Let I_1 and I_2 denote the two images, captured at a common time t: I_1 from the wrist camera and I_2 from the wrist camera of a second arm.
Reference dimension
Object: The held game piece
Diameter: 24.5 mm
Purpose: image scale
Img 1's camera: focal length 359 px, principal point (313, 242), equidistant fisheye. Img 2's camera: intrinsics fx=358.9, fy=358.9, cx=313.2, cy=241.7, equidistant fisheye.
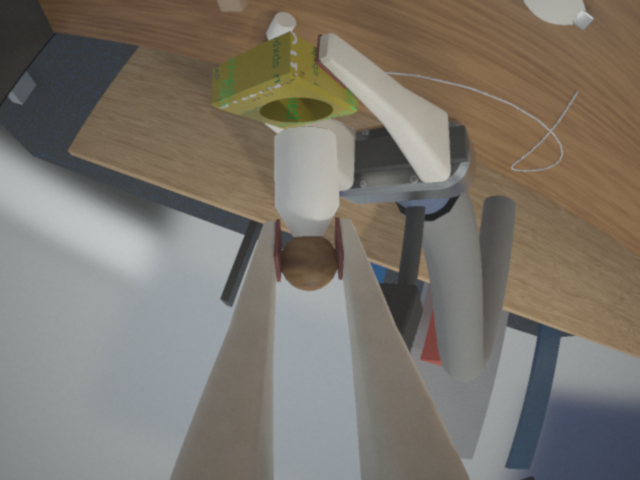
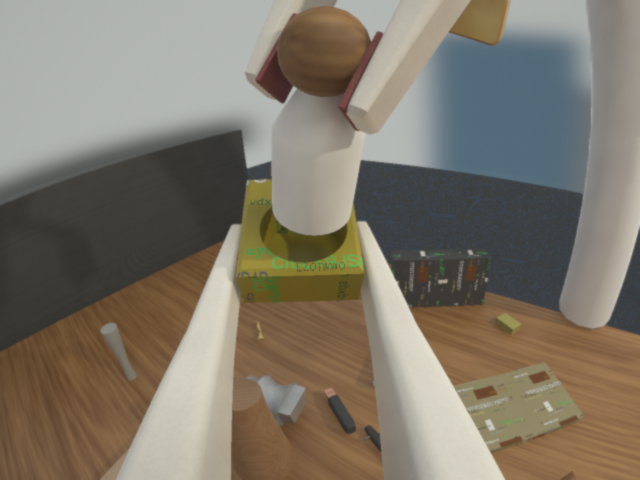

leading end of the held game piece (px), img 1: (305, 137)
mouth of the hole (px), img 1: (296, 111)
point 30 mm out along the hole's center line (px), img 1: (297, 183)
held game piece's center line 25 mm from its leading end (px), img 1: (307, 198)
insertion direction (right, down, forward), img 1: [-0.02, -1.00, -0.01]
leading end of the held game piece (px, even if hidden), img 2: (311, 207)
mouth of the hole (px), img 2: (303, 226)
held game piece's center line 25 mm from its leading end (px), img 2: (317, 138)
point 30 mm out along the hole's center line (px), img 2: (302, 155)
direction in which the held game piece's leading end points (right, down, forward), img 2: [-0.06, 0.67, 0.74]
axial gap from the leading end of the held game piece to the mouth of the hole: 11.1 mm
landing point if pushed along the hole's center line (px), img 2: (311, 231)
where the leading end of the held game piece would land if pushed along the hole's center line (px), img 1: (304, 111)

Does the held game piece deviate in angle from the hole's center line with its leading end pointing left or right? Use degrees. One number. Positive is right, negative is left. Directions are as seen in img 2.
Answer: -3

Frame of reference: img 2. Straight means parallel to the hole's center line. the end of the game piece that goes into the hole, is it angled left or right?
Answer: left

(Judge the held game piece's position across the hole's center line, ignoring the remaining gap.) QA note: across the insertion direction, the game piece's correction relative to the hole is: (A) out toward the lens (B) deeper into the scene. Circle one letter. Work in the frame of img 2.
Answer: B

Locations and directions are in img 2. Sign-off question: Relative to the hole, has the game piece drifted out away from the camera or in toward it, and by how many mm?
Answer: In toward the camera, 1.9 mm

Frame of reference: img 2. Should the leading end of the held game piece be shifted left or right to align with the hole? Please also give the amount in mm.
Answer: 2.7 mm left

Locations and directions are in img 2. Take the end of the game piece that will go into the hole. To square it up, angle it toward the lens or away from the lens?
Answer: Away from the lens

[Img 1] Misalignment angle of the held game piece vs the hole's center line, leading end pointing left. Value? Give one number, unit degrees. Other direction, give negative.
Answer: 0
